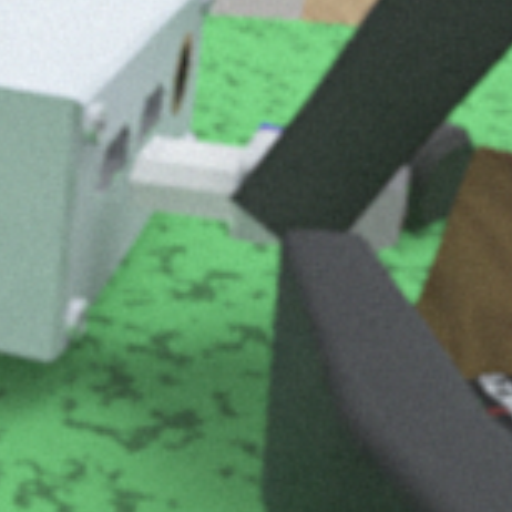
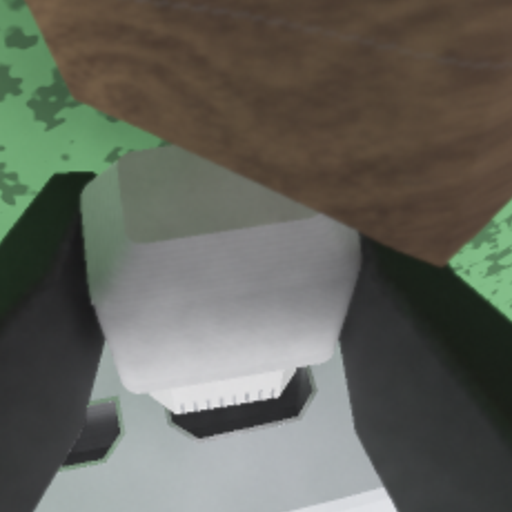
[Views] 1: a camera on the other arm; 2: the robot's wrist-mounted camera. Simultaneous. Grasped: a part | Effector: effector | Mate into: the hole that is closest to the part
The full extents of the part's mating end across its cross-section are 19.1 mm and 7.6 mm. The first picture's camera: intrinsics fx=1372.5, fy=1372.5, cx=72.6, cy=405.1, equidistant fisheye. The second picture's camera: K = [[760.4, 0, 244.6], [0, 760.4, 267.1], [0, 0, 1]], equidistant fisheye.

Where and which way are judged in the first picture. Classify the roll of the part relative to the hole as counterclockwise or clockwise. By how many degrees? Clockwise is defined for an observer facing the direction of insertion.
clockwise, 3°
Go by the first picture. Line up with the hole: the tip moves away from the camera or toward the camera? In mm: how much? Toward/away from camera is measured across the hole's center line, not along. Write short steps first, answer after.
The first picture: tip at (143, 168), hole at (114, 157)
The second picture: tip at (222, 379), hole at (241, 401)
Let g be the gap along the axis, d the offset away from the first picture's camera, and s the offset downward in the first picture
s ≈ 0.9 mm
In the first picture it looks 5.2 mm out along the axis: 0.98 g + 0.21 d = 5.2
In the second picture it looks -2.4 mm across the axis (right is positive): -0.99 d + 0.15 s = -2.4
Solving: g = 4.8 mm, d = 2.6 mm
Final answer: toward, 2.6 mm
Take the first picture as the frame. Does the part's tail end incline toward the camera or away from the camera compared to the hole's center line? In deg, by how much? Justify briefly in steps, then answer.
If it were straight, the part would be seen about 79° from end-on
It's seen about 78° from end-on
Its tail end leans 79 - 78 = 1° toward the camera, so its tip points away from the camera
Final answer: toward, 1°
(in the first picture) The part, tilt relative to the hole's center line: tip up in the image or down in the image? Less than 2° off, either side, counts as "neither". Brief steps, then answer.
Tip at (143, 168)
30 mm back along its center line: (320, 193)
If it were straight, that would be at (319, 202)
The difference has a component of 9.4 px up in the image
At about 6.06 px/mm, that's 9.4 / 6.06 = 1.6 mm
Its tail end leans asin(1.6 / 30) = 3° that way, so its tip points down in the image
Final answer: down
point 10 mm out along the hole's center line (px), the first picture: (172, 168)
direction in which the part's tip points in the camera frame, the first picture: [-0.96, -0.17, 0.23]
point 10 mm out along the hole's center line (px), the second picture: (241, 370)
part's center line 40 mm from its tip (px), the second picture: (218, 209)
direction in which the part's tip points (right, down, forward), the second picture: [-0.02, 0.48, 0.88]
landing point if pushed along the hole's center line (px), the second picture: (223, 393)
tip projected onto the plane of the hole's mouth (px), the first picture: (116, 163)
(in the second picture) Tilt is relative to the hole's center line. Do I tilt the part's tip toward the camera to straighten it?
Yes.
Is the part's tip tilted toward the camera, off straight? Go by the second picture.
No.
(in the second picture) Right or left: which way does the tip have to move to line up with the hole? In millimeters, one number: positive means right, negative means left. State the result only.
2.4
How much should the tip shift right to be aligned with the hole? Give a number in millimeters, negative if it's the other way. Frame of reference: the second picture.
2.4
